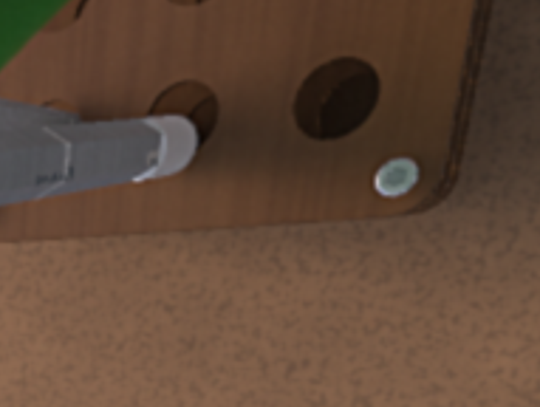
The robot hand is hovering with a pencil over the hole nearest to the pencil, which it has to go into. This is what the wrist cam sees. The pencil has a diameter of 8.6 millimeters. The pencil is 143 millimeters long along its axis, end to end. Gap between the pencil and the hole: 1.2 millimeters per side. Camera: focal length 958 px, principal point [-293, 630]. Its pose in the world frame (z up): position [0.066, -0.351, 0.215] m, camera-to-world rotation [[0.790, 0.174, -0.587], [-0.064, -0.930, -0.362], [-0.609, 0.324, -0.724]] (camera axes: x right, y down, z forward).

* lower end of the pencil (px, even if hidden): [170, 145]
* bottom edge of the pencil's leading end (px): [167, 168]
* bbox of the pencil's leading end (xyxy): [149, 122, 192, 167]
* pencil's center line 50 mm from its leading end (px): [23, 165]
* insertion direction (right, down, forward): [0.61, -0.32, 0.72]
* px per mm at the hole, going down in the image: 7.2
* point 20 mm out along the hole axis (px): [146, 110]
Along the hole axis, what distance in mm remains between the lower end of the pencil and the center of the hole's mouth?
Can't tell exactly when looking along the axis: roughly 0 to 8 mm. A look from the side would help.
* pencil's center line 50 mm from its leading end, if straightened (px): [66, 128]
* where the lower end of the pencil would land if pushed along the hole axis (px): [171, 145]
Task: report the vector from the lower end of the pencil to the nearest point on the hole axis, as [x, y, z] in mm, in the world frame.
[1.1, 3.7, 0.0]
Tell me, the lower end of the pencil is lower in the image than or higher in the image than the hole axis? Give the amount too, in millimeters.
lower, 3.8 mm
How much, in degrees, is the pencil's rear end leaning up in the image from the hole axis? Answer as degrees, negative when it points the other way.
-5
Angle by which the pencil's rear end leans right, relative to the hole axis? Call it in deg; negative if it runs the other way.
-6
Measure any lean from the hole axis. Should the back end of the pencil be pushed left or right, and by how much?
Right, 6°
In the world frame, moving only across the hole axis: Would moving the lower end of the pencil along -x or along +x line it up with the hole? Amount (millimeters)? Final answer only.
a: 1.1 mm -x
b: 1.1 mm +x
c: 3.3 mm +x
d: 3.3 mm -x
b
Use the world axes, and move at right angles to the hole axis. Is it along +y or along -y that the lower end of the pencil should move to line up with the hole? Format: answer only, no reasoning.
+y
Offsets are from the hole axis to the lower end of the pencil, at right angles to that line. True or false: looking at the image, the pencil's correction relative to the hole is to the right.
True
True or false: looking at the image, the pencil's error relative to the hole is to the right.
False
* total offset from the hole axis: 3.9 mm
